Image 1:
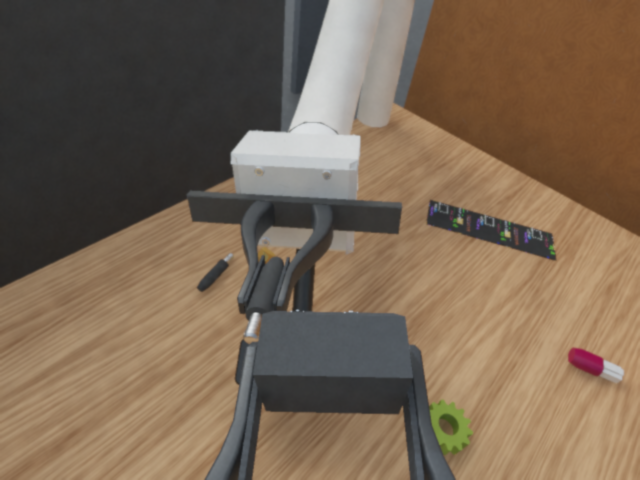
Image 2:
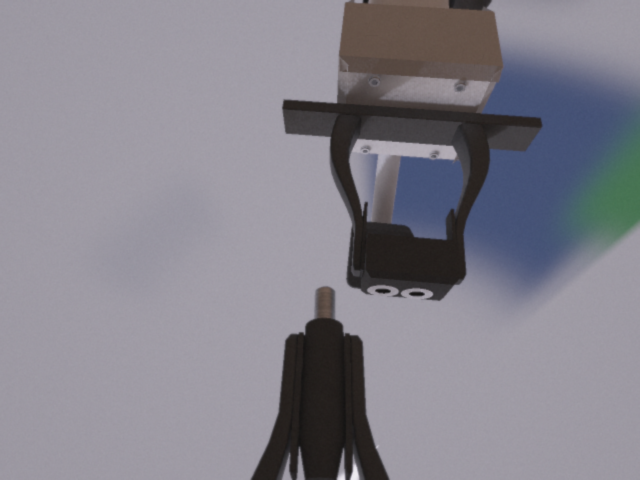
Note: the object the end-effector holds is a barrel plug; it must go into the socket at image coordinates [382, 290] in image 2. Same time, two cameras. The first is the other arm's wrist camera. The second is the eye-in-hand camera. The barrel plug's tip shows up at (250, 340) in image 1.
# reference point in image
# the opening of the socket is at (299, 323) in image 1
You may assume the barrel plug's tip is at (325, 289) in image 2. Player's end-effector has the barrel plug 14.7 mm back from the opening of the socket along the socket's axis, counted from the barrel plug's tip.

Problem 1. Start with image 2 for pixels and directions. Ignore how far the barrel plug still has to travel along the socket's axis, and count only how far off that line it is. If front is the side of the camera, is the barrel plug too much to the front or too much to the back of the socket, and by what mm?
Too much to the front, 38.2 mm.
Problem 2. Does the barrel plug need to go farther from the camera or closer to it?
Farther from the camera, by 38.2 mm.
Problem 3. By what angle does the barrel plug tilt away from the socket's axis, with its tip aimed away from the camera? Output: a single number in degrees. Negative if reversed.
+14
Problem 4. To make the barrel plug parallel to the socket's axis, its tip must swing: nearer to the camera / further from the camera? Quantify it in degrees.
14° nearer
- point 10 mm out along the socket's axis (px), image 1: (302, 289)
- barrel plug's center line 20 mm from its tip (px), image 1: (264, 299)
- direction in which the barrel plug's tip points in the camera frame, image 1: [-0.09, 0.55, -0.83]
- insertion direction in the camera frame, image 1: [-0.02, 0.74, -0.67]
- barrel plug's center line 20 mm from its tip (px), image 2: (323, 362)
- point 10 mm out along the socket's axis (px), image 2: (382, 317)
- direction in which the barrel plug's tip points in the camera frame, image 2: [0.01, -0.75, 0.66]
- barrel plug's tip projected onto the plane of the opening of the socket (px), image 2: (330, 240)
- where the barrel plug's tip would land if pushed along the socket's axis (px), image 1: (242, 383)
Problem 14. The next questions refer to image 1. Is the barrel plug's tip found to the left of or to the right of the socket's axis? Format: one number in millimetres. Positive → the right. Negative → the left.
-13.0
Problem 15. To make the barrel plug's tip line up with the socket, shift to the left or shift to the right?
right
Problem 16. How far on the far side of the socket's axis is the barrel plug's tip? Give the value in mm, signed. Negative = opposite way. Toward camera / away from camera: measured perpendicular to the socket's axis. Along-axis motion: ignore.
+40.1
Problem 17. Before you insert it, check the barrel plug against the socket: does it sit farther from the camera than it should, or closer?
Farther
